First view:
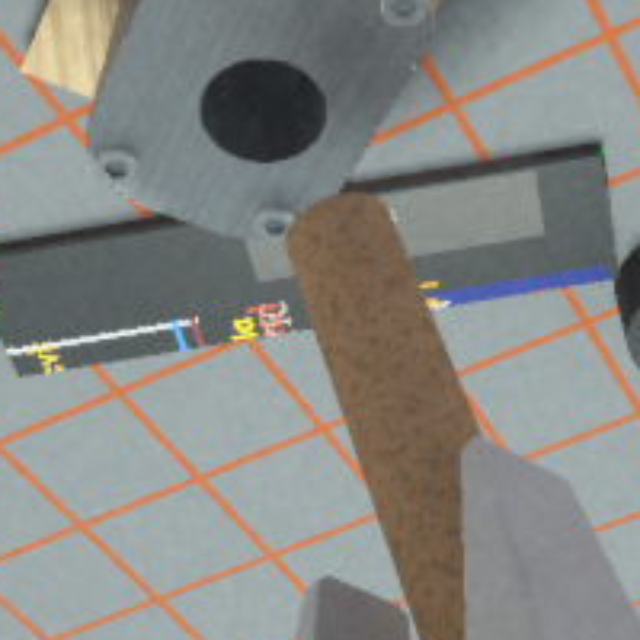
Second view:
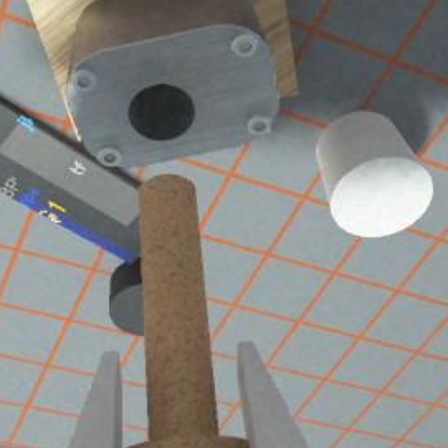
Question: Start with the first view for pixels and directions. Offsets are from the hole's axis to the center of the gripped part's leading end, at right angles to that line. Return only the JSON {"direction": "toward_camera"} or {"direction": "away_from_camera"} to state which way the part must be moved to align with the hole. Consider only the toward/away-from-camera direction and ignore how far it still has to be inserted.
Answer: {"direction": "toward_camera"}
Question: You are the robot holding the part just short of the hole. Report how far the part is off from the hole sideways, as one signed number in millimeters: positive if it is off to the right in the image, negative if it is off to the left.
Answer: +8.8 mm
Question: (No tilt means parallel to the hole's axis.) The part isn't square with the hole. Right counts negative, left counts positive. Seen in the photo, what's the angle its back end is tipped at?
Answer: -17.3°
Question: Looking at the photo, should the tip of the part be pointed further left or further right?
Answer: It should be pointed further right.
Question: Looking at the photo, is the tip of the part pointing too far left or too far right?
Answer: It's pointing too far left.
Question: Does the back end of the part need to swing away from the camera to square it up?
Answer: No
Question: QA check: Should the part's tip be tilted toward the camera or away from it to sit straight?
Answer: The tip should be tilted 11.4° away from the camera.
